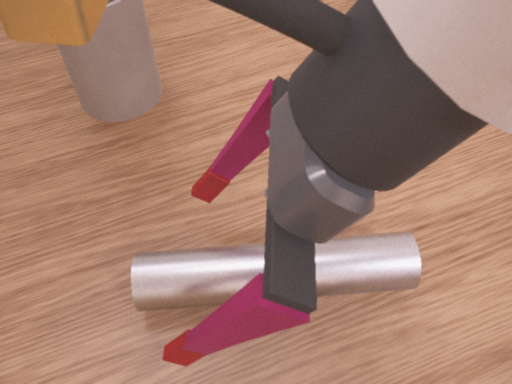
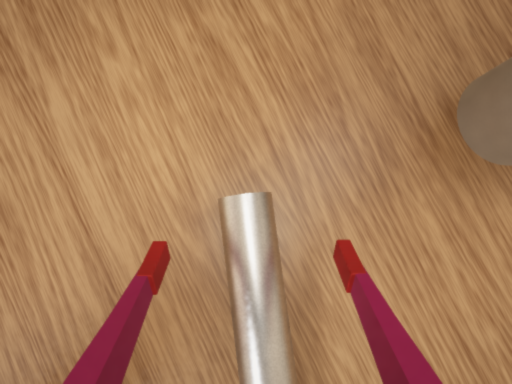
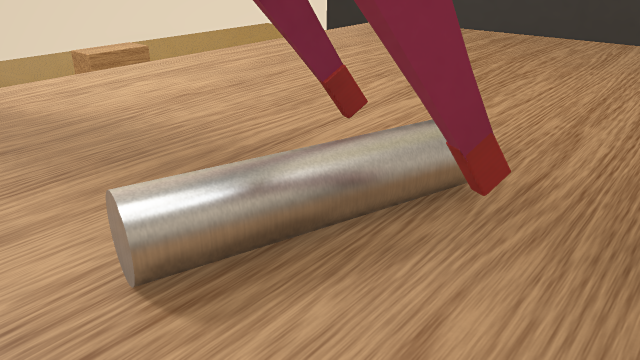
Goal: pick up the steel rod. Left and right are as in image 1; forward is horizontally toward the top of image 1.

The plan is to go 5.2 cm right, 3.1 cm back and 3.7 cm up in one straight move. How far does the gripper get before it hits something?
All the way
